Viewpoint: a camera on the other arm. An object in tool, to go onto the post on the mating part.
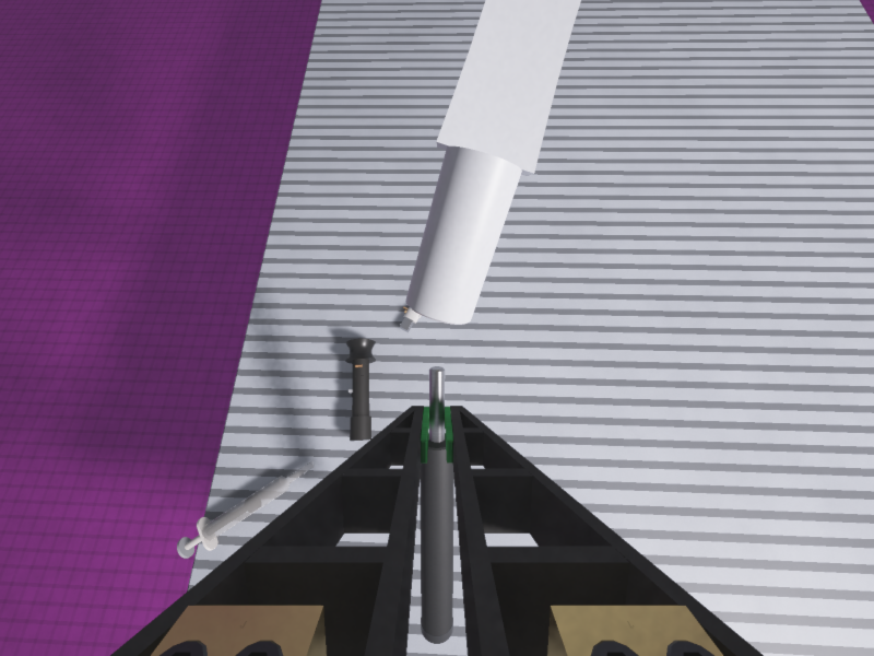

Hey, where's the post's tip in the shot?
x=436, y=368
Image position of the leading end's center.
x=438, y=311
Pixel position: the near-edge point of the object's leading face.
x=436, y=321
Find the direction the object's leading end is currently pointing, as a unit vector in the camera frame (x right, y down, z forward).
[-0.28, 0.90, 0.33]
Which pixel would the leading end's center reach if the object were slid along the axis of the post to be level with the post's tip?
x=437, y=485
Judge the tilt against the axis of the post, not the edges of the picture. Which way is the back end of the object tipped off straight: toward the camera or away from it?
The back end is tipped toward the camera.
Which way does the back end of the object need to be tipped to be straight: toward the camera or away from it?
The back end needs to be tipped away from the camera.
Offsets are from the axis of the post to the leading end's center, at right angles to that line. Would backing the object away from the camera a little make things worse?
No
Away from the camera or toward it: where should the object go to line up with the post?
Away from it
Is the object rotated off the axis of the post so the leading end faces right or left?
left
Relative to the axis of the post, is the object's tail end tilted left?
no
